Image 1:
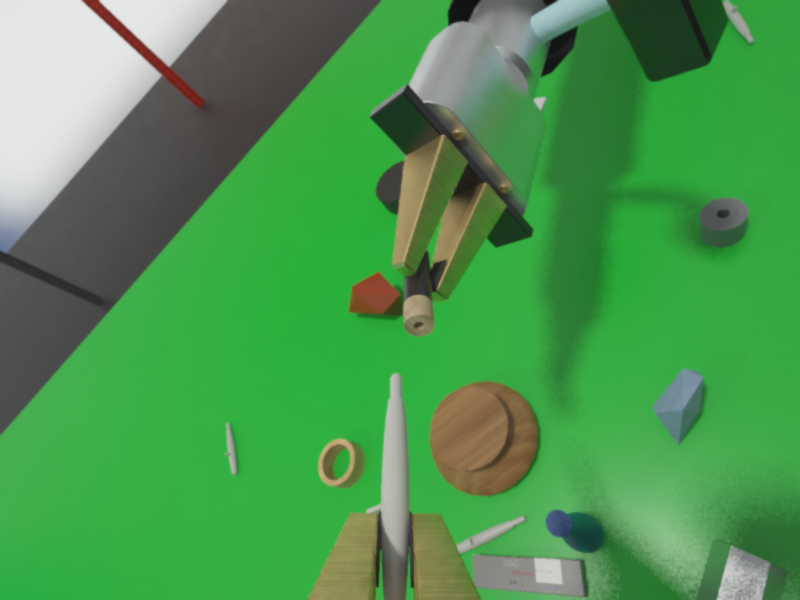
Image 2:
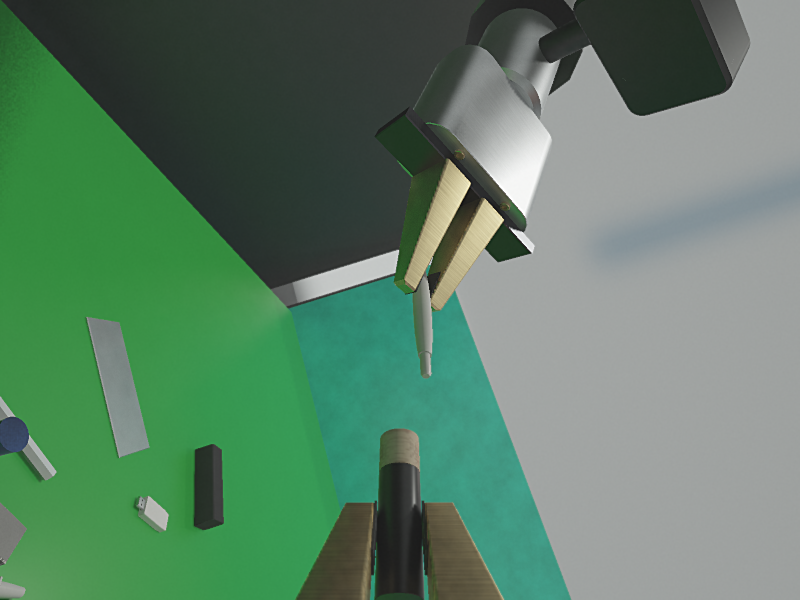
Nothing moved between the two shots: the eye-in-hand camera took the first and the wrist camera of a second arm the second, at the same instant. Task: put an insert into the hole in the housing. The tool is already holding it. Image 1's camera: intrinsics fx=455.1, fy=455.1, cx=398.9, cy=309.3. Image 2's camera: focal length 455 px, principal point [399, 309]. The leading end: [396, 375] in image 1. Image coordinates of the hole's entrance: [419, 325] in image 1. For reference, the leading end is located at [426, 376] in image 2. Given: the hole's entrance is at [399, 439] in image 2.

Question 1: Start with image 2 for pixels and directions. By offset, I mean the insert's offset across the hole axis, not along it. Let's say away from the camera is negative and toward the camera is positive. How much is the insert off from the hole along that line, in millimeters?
-2.9 mm

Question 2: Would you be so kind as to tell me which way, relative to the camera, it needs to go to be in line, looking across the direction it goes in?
Toward the camera

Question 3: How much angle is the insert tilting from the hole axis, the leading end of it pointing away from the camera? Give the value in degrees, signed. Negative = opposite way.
0
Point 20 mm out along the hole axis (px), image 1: [420, 369]
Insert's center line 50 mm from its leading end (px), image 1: [395, 545]
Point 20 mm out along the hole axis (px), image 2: [399, 386]
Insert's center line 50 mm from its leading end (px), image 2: [420, 285]
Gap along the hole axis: 26.4 mm
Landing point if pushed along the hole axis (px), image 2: [430, 444]
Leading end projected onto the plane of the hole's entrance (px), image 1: [397, 316]

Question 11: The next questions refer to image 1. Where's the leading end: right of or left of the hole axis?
Left
